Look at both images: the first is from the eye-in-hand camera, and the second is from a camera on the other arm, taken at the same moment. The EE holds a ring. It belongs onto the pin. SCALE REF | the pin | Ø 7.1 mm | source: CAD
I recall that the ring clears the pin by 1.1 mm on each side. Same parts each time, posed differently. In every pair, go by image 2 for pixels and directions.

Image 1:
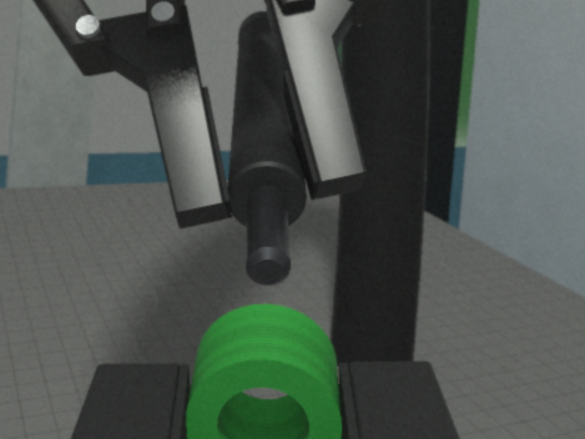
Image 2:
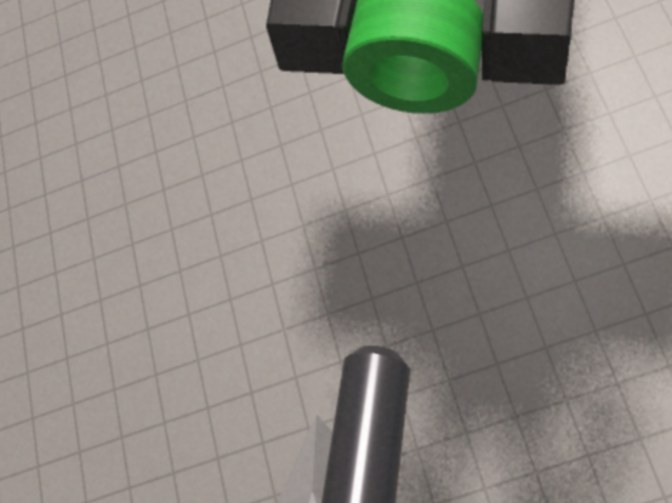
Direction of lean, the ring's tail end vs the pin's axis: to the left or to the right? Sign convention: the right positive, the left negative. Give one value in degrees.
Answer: 2

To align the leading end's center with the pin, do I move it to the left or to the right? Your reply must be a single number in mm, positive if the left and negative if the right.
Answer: -1

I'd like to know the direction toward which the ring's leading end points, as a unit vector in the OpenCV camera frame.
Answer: [-0.20, 0.82, -0.53]

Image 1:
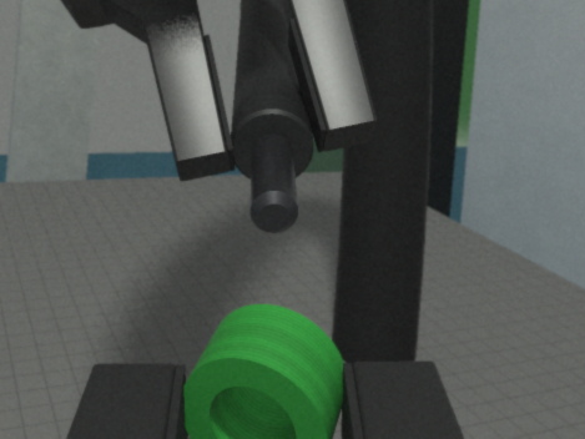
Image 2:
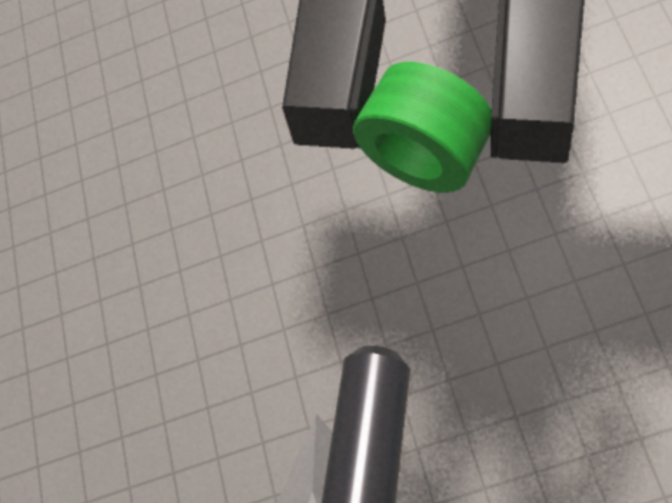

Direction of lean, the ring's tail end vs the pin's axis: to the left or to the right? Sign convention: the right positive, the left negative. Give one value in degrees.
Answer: 19

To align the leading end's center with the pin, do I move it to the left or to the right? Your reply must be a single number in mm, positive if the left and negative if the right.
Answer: 0

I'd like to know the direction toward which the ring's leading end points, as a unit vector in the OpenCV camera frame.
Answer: [-0.47, 0.75, -0.47]

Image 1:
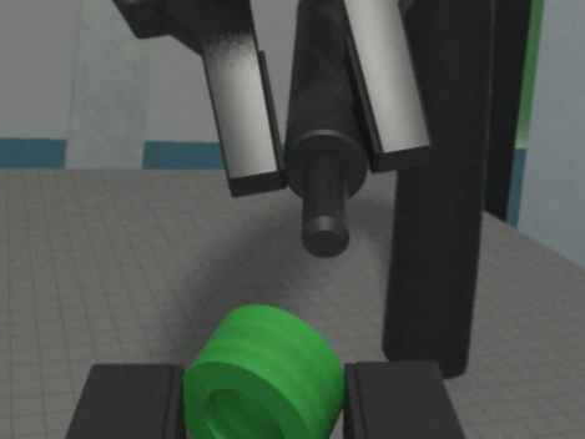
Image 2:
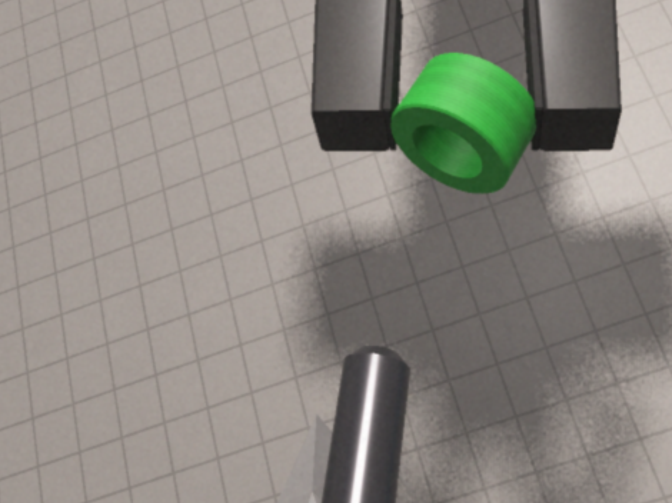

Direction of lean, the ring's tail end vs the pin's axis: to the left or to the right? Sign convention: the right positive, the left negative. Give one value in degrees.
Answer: 22

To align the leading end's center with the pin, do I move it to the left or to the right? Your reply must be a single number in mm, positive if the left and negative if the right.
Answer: 5

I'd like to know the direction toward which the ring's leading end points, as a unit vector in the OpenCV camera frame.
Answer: [-0.52, 0.69, -0.50]

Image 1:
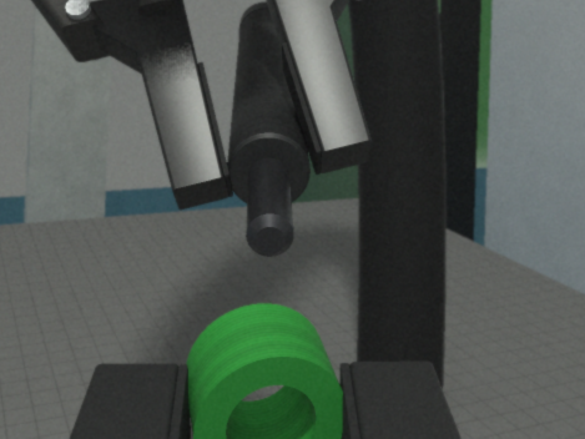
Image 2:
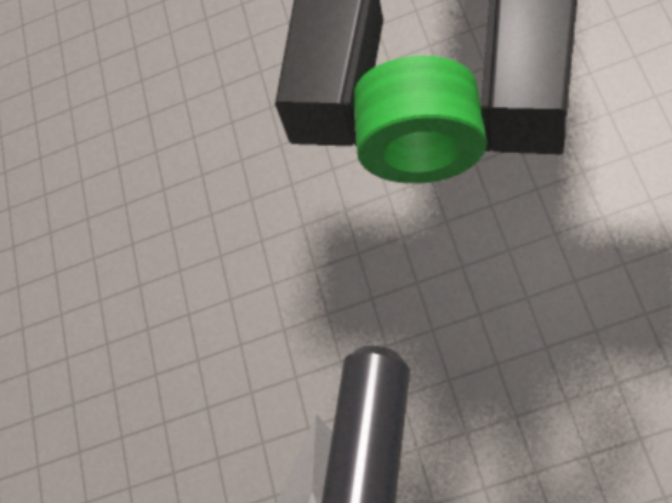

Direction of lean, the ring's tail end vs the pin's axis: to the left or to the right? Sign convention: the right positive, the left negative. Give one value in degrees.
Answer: -11

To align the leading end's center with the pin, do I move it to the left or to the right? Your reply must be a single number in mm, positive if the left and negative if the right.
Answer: 2

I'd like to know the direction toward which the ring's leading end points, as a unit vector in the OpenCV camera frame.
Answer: [0.04, 0.80, -0.60]
